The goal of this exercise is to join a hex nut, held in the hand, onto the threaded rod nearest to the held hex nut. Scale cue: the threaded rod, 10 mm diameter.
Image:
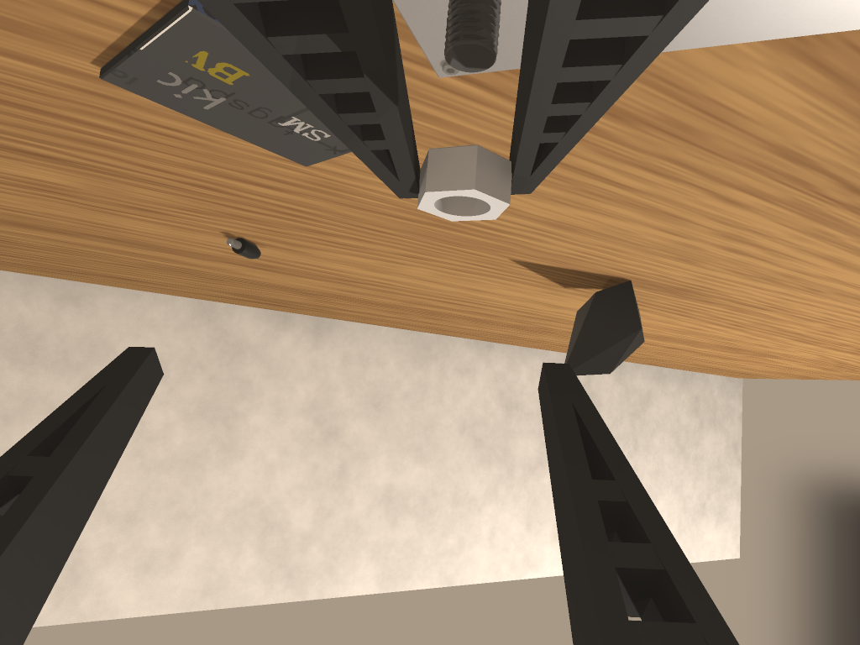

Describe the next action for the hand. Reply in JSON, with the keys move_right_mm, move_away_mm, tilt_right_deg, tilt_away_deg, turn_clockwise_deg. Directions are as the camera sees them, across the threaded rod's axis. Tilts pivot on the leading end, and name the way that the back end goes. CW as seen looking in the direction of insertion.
{"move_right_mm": -0.7, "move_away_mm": -7.2, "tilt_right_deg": 0, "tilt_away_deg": 1, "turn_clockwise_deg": 0}
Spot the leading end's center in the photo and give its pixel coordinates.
(465, 164)
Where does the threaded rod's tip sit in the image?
(470, 58)
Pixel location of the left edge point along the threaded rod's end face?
(444, 57)
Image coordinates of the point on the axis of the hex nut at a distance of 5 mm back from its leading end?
(463, 189)
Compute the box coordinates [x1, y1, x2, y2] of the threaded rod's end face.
[444, 43, 496, 73]
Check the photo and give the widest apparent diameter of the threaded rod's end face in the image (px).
52
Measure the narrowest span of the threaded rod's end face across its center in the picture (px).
30
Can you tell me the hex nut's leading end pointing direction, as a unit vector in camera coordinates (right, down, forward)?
[0.08, -0.99, 0.15]
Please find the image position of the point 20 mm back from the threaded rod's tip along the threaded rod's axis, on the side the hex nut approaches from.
(461, 162)
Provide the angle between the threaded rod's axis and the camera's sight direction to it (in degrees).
58
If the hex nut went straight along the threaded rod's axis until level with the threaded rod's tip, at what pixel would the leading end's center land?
(472, 80)
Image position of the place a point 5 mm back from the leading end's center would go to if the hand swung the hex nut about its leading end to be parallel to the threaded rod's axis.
(463, 189)
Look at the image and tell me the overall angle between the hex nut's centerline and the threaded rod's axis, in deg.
1
